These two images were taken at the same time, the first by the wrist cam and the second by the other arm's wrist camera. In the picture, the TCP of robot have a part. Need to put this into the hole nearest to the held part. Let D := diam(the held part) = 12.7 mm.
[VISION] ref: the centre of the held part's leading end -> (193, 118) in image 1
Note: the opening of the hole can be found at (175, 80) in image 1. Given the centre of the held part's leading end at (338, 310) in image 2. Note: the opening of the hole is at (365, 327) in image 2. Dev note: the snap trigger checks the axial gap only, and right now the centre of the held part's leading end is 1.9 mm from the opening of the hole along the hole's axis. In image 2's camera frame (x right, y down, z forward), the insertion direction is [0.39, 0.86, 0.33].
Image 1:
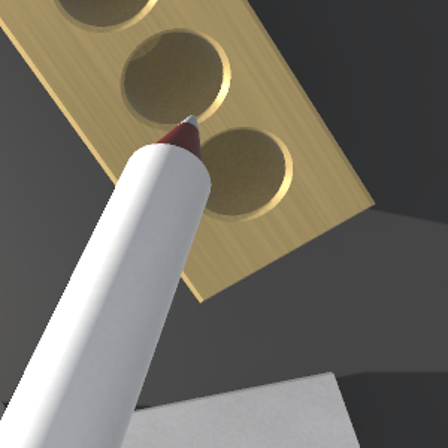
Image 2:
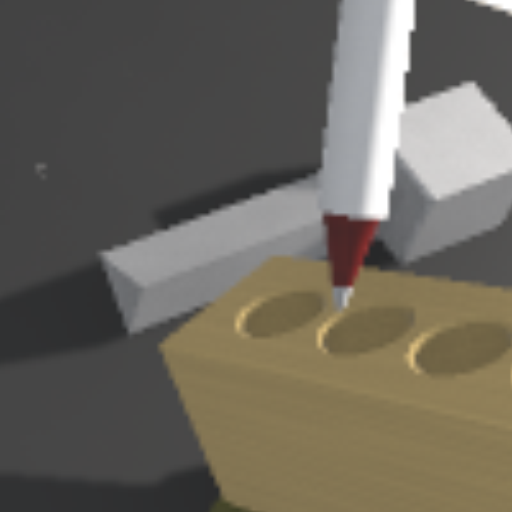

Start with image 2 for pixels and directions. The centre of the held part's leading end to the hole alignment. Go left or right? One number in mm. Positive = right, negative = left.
+3.5

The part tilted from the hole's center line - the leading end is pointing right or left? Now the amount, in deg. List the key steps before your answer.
Leading end at (338, 310)
50 mm back along its center line: (372, 44)
If it were straight, that would be at (251, 74)
The difference has a component of 126.5 px right
At about 5.73 px/mm, that's 126.5 / 5.73 = 22.1 mm
Its rear end leans asin(22.1 / 50) = 26° that way, so its leading end points left
Answer: Left, 26°

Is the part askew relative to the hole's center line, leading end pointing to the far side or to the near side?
Near side

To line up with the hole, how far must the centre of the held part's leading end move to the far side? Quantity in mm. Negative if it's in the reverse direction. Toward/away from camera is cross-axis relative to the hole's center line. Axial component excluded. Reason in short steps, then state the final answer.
Image 2: leading end at (338, 310), hole at (365, 327)
Image 1: leading end at (193, 118), hole at (175, 80)
Let g be the gap along the axis, d the offset away from image 2's camera, and s the offset to the right in image 2
s ≈ -3.5 mm
In image 2 it looks 4.5 mm out along the axis: 0.88 g + 0.48 d = 4.5
In image 1 it looks -2.0 mm across the axis (right is positive): -0.73 d - 0.68 s = -2.0
Solving: g = 1.8 mm, d = 6.0 mm
Answer: -6.0
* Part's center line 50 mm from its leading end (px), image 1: (112, 310)
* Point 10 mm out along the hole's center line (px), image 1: (193, 101)
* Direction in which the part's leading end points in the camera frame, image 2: [-0.08, 0.98, 0.17]
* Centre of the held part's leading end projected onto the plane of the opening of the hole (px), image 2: (342, 318)
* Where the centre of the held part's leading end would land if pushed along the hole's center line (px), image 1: (189, 114)
